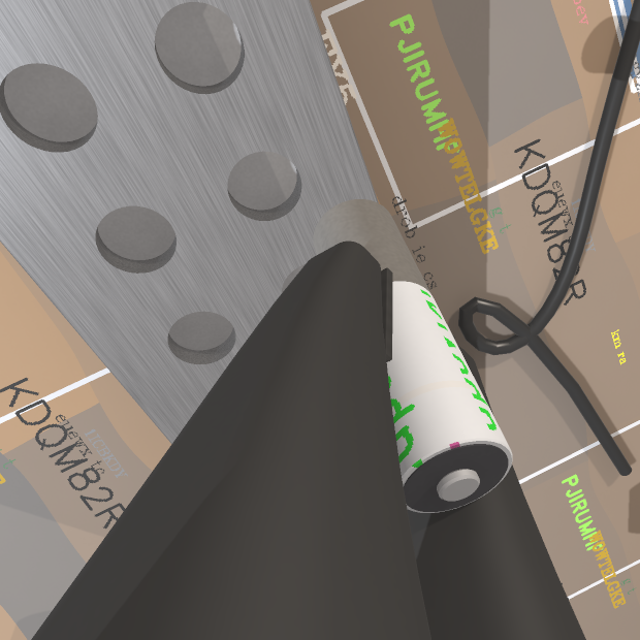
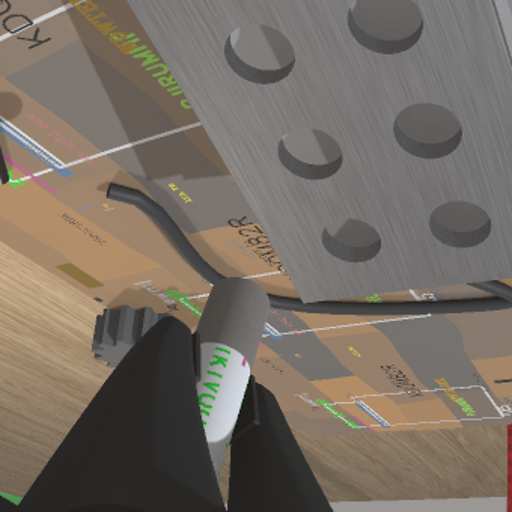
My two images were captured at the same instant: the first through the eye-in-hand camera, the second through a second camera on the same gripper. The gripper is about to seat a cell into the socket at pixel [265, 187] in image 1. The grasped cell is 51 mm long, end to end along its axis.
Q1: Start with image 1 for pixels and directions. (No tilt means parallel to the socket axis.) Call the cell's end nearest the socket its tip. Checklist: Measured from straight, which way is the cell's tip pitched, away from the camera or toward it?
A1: The tip is pitched 7° toward the camera.

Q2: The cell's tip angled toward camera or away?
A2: toward

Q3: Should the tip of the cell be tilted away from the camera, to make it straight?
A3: Yes

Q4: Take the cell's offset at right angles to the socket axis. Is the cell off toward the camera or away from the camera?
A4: toward the camera

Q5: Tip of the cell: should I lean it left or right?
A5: Left.

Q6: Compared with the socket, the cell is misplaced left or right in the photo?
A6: Right
